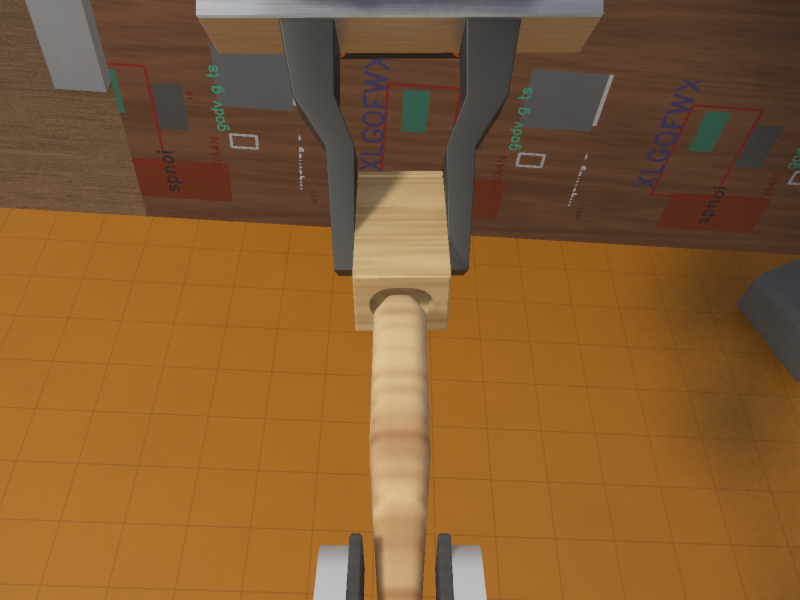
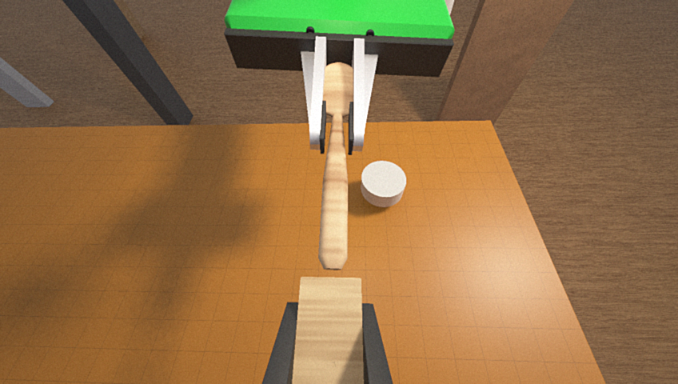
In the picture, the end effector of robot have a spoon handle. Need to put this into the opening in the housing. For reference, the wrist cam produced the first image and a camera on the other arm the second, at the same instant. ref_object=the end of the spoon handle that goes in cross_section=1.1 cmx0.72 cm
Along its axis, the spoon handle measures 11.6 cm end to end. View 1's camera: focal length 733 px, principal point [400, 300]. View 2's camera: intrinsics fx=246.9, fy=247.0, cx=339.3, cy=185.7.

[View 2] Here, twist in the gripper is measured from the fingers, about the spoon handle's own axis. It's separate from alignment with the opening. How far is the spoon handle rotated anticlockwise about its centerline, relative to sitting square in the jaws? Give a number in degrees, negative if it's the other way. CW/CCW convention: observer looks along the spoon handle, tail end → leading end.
0
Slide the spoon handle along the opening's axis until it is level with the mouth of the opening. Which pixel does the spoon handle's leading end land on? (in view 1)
[399, 291]
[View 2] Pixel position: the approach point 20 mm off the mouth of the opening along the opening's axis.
[332, 228]
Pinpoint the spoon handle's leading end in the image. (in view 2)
[332, 269]
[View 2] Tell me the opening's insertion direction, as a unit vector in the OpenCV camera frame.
[-0.01, 0.89, -0.45]
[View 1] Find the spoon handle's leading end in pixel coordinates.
[399, 302]
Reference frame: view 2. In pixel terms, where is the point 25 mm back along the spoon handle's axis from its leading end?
[334, 206]
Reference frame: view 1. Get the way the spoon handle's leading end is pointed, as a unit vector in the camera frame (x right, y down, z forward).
[0.00, -0.72, 0.69]
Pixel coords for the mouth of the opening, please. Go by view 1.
[401, 305]
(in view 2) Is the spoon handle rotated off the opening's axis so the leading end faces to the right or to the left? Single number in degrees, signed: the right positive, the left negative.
0
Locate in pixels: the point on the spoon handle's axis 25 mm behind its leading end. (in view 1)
[399, 396]
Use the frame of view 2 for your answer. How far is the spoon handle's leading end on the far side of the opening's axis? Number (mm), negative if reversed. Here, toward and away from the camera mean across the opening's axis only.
-4
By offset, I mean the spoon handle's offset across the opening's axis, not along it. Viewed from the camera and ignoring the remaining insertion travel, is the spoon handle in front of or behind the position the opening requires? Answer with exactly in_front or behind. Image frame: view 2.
in_front
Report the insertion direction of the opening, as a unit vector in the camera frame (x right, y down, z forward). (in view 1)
[-0.01, -0.71, 0.71]
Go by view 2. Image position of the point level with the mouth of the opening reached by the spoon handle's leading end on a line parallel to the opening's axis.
[332, 278]
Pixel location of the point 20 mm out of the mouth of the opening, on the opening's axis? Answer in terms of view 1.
[402, 375]
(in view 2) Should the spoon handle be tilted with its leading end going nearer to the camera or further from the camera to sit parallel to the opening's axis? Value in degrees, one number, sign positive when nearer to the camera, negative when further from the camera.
-1
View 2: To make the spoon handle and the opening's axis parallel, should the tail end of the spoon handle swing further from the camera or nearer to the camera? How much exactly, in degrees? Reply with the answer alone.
Nearer, 1°
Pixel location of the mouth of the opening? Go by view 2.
[330, 279]
